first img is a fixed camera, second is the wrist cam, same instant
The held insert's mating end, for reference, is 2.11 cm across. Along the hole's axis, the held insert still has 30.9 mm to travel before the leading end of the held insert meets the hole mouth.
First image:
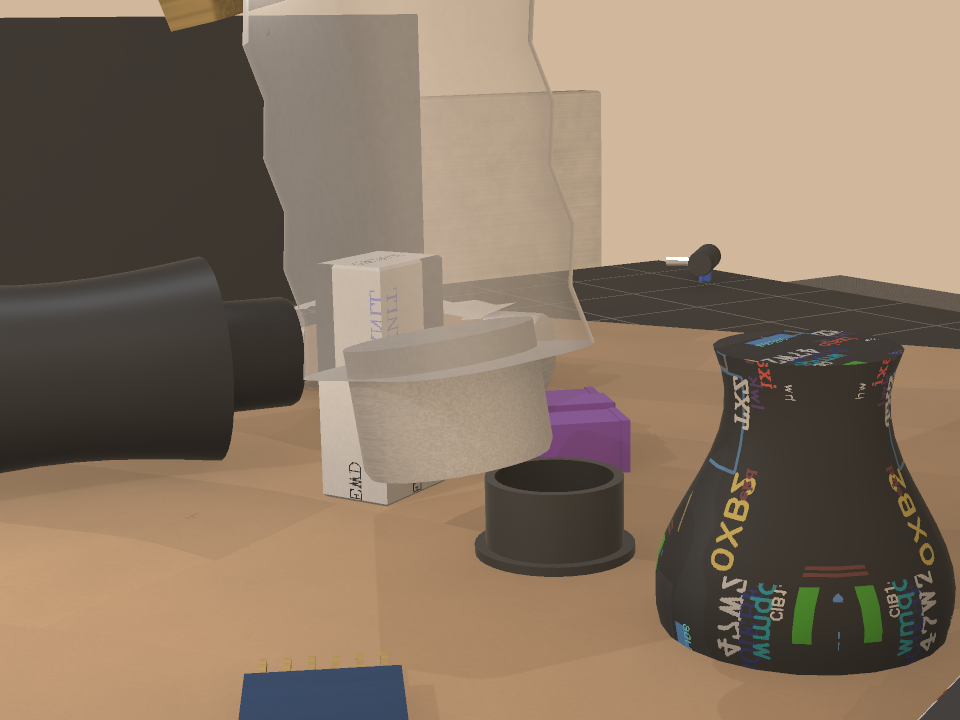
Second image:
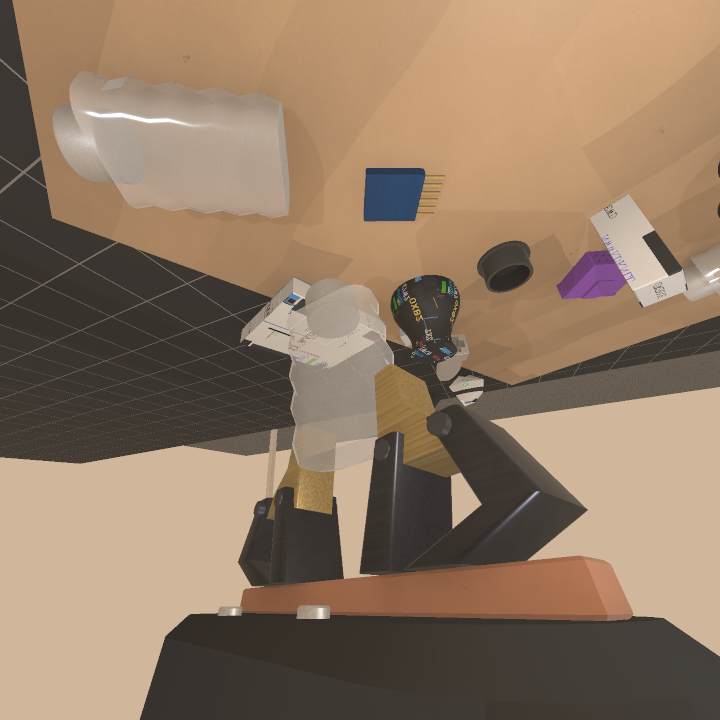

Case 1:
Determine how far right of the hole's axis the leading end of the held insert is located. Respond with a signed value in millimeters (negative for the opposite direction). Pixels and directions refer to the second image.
-84.4

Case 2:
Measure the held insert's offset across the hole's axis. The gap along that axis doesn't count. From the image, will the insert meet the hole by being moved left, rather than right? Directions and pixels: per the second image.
No

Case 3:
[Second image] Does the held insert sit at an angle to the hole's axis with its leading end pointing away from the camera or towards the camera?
away

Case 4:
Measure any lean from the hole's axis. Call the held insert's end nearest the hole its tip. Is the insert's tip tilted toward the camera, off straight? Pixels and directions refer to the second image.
No.

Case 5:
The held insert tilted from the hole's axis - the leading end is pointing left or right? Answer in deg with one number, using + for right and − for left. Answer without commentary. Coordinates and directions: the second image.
-9

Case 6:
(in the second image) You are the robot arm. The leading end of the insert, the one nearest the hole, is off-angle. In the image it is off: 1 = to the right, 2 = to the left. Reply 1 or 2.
2

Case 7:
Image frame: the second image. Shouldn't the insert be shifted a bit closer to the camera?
No

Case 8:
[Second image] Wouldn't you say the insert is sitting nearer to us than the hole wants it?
Yes

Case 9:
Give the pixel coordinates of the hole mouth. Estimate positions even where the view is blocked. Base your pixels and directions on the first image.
[554, 475]

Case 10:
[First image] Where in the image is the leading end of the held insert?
[460, 461]

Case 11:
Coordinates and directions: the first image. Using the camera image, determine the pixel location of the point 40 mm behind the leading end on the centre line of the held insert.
[397, 99]

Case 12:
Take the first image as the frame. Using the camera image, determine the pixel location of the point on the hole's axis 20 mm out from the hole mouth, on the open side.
[553, 365]

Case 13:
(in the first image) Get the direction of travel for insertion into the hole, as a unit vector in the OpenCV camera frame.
[0.02, 0.98, 0.20]

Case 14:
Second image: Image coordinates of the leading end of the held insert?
[329, 297]

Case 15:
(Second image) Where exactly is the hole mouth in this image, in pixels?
[509, 278]

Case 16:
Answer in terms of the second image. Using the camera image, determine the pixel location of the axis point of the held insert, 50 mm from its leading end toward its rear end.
[347, 400]

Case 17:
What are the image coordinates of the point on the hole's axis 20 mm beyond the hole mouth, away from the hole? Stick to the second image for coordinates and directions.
[519, 306]

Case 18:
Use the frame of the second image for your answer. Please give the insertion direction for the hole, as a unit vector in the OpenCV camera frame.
[-0.05, -0.89, 0.45]

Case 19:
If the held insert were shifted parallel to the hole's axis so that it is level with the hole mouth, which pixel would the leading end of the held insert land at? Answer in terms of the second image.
[329, 245]
